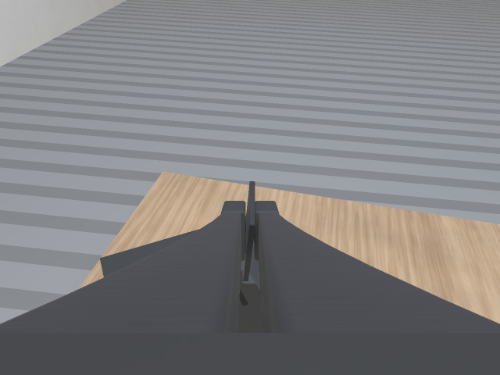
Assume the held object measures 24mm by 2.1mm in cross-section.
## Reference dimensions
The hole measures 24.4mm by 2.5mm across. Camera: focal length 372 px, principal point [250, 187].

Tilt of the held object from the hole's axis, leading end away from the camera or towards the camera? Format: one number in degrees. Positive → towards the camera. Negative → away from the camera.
-3

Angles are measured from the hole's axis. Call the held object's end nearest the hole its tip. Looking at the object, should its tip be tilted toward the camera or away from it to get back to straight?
toward

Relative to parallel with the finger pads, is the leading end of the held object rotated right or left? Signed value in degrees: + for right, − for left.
-5

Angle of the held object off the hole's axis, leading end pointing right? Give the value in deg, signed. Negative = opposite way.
-3

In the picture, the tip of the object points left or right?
left

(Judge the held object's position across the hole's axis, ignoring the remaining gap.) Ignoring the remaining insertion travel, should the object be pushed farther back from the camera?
Yes.

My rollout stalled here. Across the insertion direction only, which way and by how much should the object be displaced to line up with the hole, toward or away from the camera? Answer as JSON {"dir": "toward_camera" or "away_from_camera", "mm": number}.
{"dir": "away_from_camera", "mm": 1.6}

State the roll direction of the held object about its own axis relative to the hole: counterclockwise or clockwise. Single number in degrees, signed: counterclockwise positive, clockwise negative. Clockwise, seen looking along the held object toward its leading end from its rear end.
-26
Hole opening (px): [234, 283]
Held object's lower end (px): [245, 257]
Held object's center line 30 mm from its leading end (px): [251, 205]
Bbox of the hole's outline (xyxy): [221, 264, 248, 305]
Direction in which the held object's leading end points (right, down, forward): [-0.08, 0.76, 0.64]
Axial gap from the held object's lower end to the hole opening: 19.4 mm
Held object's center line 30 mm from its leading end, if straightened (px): [248, 202]
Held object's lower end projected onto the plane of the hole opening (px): [244, 287]
